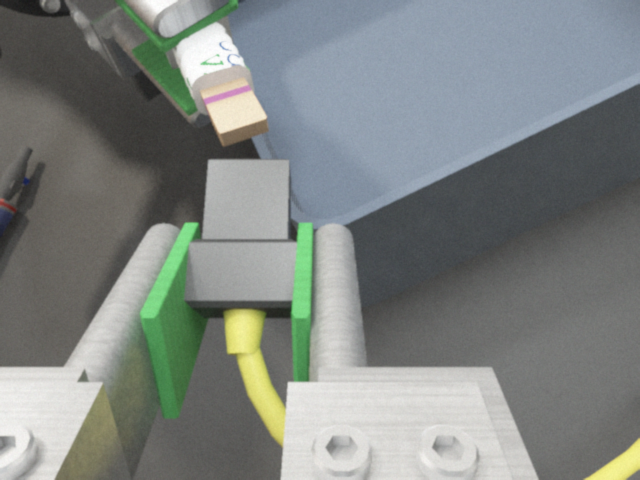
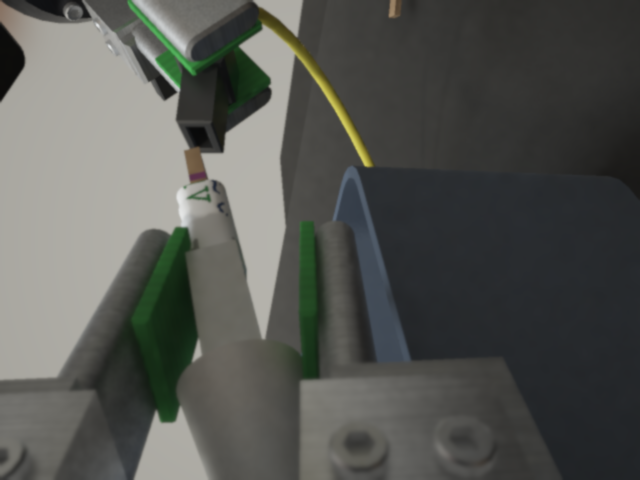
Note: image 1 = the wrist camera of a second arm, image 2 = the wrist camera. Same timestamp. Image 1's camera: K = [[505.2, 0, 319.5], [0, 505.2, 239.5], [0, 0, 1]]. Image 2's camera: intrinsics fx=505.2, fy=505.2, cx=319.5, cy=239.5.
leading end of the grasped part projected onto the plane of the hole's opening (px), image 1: (243, 168)

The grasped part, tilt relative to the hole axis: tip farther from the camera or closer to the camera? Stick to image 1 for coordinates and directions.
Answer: closer

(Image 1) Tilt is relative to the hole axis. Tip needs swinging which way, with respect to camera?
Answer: Away from the camera.
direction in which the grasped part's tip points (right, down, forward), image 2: [-0.29, -0.69, 0.67]

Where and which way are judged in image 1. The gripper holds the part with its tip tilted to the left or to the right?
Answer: The tip is tilted to the right.
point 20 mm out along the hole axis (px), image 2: (190, 228)
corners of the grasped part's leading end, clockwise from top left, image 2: (184, 150), (198, 146), (207, 178), (194, 181)
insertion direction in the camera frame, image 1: [0.00, 0.95, -0.32]

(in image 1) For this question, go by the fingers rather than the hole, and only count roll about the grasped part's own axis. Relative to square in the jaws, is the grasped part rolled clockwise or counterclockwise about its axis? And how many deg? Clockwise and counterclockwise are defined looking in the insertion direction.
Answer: counterclockwise, 2 degrees
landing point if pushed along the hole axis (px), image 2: (199, 135)
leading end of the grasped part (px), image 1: (245, 132)
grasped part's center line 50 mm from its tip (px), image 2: (242, 380)
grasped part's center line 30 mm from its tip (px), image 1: (199, 43)

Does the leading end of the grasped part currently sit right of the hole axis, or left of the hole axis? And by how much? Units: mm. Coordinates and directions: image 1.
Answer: left, 1.4 mm
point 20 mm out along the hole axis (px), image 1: (256, 66)
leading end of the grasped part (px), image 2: (196, 164)
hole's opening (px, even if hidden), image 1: (251, 168)
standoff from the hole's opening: 6.7 mm
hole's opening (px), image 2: (200, 139)

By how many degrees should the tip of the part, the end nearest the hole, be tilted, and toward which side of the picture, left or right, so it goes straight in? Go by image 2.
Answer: 11° to the right
